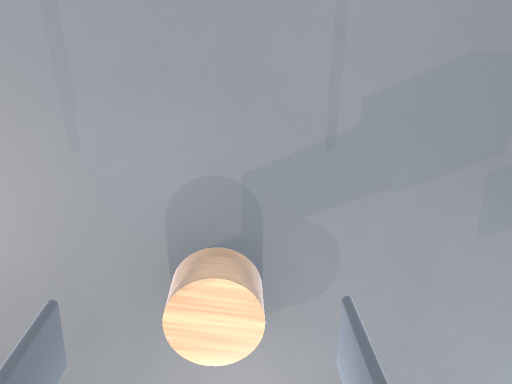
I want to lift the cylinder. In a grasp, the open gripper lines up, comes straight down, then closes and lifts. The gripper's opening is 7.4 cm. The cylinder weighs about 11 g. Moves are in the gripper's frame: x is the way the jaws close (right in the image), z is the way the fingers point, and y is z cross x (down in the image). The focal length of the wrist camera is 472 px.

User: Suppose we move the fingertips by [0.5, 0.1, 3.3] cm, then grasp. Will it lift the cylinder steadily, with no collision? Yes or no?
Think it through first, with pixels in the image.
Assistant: Open fingertips: [113, 275] and [333, 273]
Their height above the table: 0.8 cm
Way in: clear.
The fingers overlap it by 1.4 cm from their tips.
Width at the pads: 3.2 cm
Once gripped, the pads press on it about 5° from head-on.
Weight: about 11 g
Center of mass: [215, 304], 0.9 cm horizontally from the middle of where it's gripped
The pads can hold that.
Answer: Yes
